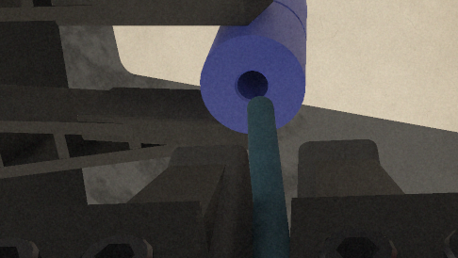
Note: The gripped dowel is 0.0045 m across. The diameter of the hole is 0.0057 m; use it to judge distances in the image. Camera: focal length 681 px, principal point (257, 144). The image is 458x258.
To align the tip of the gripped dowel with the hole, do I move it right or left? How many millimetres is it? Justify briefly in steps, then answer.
Tip at (260, 107), hole at (252, 86)
Gap along the axis ≈ 9.3 mm
Pushed straight in, it lands at (263, 87)
Its miss has a component of 11.2 px right
Scale that way ≈ 5.49 px/mm
Offset = 11.2 / 5.49 = 2.0 mm
So: 2.0 mm left

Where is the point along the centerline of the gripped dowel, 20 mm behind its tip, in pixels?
(264, 163)

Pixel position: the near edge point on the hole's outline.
(255, 71)

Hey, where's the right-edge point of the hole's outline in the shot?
(267, 89)

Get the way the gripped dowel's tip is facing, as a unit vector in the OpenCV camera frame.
[-0.03, -0.45, 0.89]

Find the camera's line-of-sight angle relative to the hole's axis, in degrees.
22

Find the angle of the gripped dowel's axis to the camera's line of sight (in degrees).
24

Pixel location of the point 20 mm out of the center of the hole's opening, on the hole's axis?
(242, 133)

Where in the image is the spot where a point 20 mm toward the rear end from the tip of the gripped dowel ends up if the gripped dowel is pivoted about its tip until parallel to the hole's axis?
(250, 161)

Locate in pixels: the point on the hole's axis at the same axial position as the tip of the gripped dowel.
(248, 106)
